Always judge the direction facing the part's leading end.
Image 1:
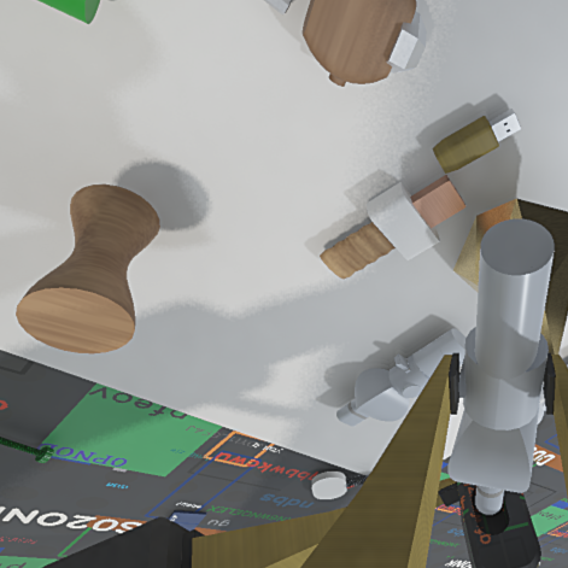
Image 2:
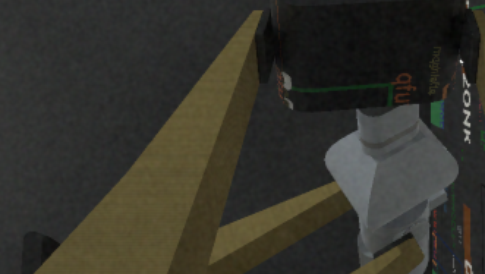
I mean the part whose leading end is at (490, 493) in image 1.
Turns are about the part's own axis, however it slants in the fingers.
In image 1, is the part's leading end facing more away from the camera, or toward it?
Away
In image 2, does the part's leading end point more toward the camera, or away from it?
Toward
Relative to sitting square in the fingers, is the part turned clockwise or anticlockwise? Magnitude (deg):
Anticlockwise, 9°
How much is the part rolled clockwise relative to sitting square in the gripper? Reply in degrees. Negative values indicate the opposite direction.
-9
